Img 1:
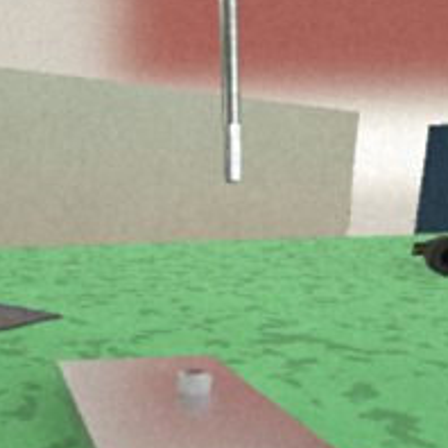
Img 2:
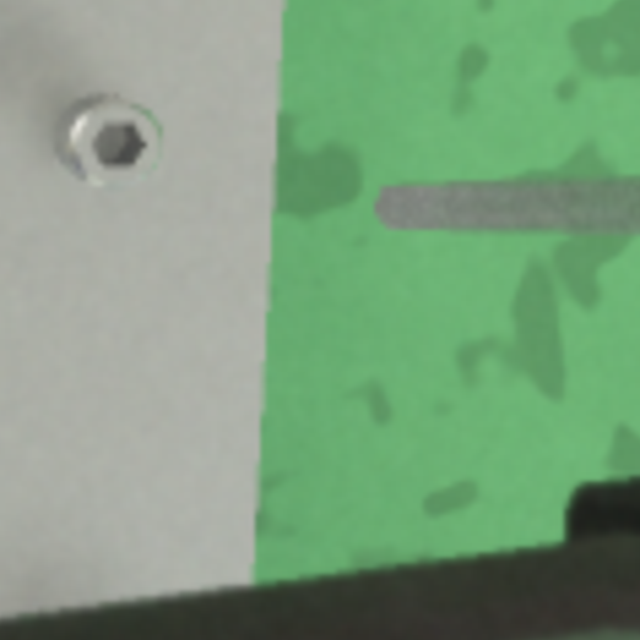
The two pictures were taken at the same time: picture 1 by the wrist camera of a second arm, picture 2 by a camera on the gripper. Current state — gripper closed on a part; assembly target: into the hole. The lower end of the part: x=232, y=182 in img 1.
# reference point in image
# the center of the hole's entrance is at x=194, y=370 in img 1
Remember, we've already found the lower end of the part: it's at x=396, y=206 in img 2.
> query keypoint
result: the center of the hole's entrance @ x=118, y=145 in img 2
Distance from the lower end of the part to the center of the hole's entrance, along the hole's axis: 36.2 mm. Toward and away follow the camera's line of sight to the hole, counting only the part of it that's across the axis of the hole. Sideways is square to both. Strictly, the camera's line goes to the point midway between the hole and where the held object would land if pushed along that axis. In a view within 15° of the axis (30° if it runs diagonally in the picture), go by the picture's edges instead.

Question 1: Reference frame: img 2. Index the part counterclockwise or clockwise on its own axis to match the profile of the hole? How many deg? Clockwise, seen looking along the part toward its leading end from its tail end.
Can't tell exactly from this view: somewhere between 26° clockwise and 2° counterclockwise. I'd look again from closer, or from another side.

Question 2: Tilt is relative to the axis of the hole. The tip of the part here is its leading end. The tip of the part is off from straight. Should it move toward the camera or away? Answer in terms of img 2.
toward

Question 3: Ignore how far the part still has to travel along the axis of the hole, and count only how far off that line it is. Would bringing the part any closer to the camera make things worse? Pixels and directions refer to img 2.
No

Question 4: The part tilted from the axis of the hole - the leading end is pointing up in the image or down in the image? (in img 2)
Down

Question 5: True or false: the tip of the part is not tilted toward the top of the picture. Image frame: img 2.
True

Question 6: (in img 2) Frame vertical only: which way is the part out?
Toward the top

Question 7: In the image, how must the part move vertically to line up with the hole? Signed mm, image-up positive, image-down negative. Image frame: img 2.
-3.0 mm

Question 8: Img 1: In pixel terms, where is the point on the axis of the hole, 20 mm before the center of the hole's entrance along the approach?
x=199, y=269

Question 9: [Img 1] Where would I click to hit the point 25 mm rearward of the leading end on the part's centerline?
x=229, y=40

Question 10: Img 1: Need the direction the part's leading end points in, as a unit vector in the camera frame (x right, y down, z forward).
[0.04, 0.99, 0.14]

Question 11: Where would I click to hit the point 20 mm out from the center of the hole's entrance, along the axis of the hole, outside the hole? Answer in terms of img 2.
x=213, y=183

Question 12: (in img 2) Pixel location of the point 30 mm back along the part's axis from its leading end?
x=592, y=205

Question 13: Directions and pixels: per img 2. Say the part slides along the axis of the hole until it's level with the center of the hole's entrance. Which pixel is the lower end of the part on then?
x=205, y=135

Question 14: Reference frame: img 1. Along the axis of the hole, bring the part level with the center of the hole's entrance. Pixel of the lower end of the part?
x=222, y=368
